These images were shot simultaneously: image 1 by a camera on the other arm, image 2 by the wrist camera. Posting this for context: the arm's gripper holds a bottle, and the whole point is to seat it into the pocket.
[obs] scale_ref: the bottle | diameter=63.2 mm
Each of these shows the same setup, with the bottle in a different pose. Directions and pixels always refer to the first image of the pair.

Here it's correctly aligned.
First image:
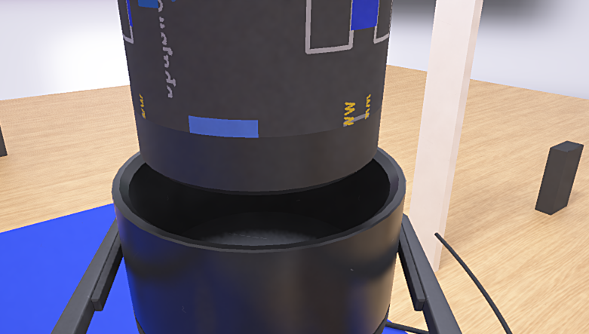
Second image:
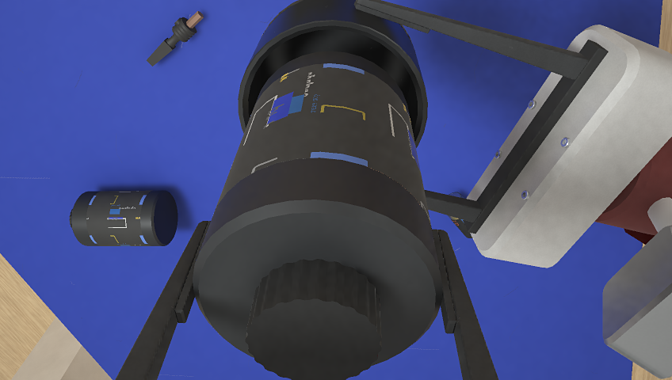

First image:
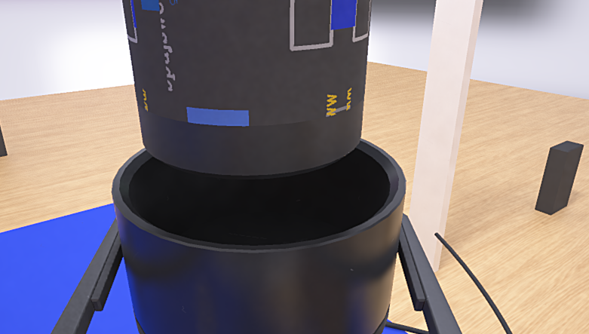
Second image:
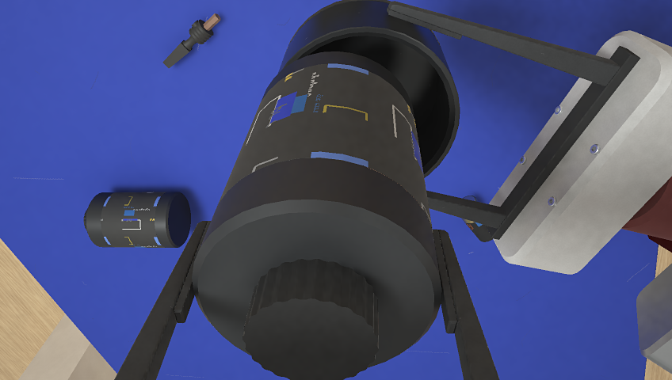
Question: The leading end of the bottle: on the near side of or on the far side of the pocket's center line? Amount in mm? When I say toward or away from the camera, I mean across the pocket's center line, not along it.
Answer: Far side, 11 mm
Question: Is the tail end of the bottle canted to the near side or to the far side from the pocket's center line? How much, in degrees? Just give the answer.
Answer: Far side, 1°
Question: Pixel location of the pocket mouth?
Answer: [260, 168]
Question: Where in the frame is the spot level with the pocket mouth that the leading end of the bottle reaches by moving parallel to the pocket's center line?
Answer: [253, 152]

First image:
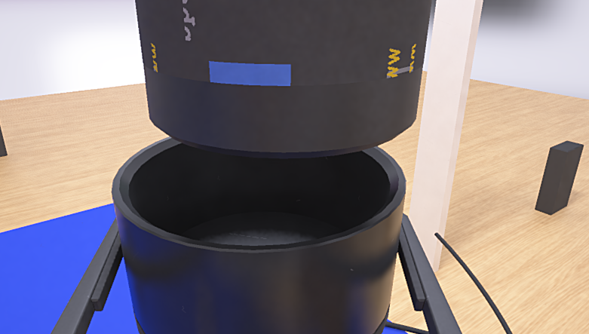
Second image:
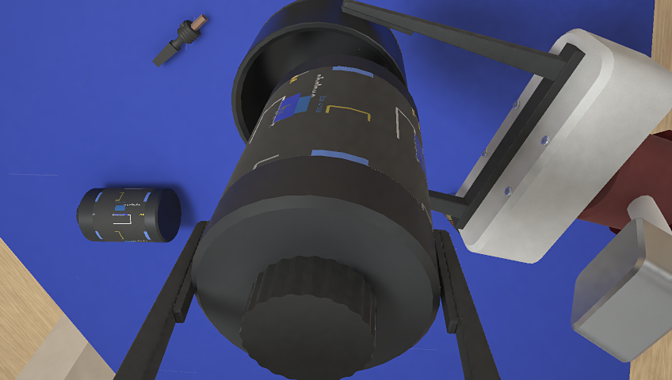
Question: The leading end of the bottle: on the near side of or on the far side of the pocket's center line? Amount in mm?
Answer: Near side, 9 mm
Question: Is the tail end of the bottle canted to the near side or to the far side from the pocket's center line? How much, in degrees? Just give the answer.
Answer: Far side, 2°
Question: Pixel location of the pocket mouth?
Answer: [260, 168]
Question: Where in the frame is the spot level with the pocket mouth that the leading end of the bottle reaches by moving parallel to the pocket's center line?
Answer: [282, 182]

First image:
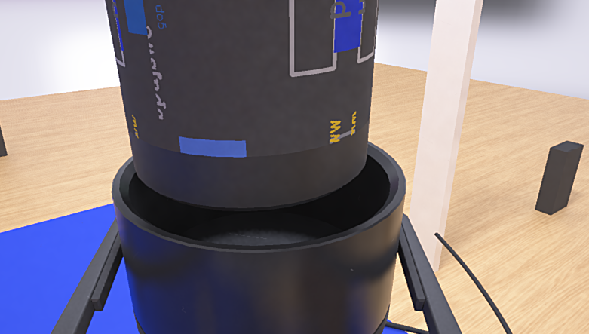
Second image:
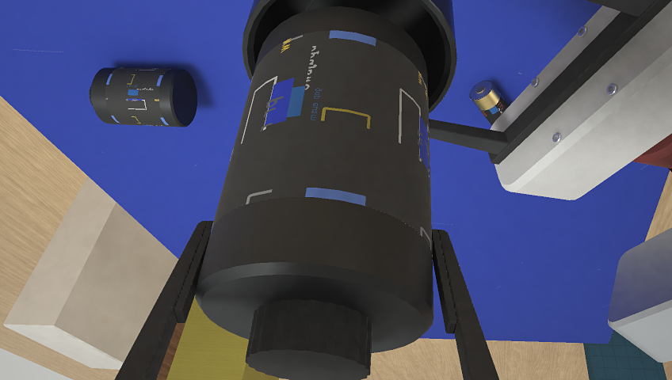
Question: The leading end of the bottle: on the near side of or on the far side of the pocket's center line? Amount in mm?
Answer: Far side, 1 mm
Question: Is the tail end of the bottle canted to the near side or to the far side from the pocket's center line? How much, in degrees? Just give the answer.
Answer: 0°
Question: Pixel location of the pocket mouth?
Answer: [260, 168]
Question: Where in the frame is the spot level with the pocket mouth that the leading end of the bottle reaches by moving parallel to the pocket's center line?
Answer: [252, 166]
